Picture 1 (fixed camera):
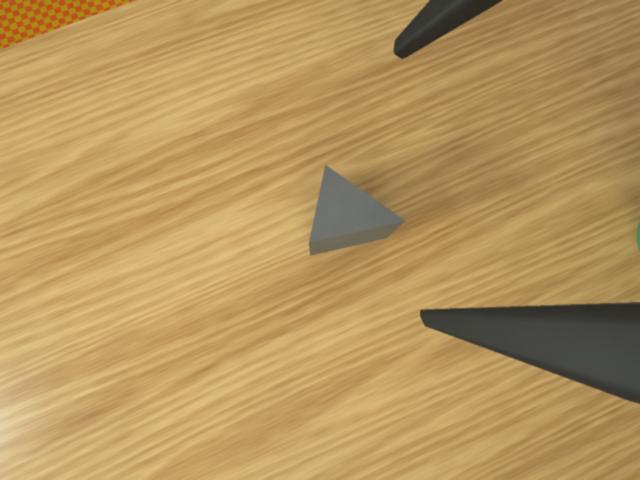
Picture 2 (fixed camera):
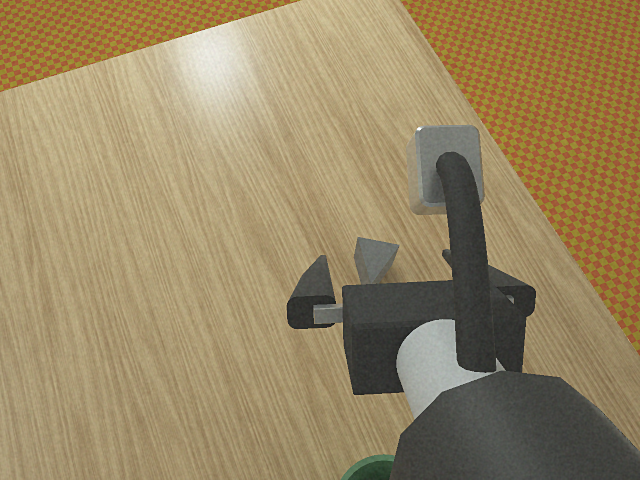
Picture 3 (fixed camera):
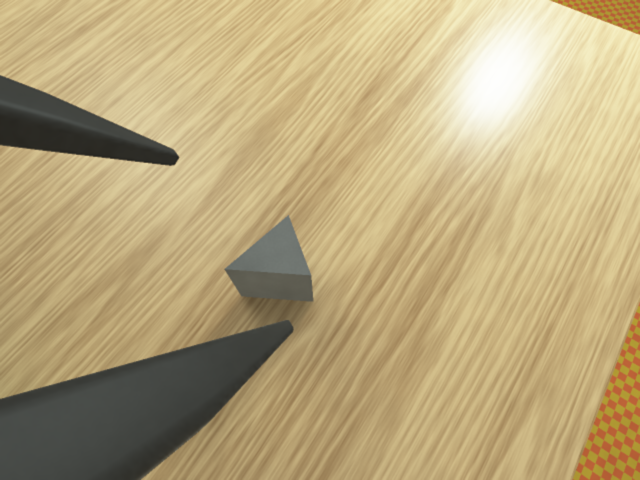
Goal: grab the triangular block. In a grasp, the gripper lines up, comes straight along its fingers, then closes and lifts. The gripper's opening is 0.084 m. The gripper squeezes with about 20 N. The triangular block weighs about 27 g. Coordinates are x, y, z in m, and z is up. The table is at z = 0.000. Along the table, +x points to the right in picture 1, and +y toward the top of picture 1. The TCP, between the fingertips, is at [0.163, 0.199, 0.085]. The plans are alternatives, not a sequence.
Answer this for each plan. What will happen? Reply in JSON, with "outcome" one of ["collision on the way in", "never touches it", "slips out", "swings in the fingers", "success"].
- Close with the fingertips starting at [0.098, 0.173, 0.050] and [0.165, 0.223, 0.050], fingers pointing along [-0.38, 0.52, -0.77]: {"outcome": "never touches it"}
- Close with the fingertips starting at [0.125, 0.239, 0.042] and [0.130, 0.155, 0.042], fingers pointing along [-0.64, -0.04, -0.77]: {"outcome": "slips out"}
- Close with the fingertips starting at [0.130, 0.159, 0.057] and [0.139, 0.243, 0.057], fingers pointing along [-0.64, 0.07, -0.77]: {"outcome": "never touches it"}
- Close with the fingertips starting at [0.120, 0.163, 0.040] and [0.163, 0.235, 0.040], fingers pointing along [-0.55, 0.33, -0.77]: {"outcome": "success"}
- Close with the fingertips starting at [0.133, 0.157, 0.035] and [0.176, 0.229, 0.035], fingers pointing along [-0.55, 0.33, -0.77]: {"outcome": "success"}
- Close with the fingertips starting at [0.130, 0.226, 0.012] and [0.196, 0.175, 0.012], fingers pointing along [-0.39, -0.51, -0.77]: {"outcome": "slips out"}
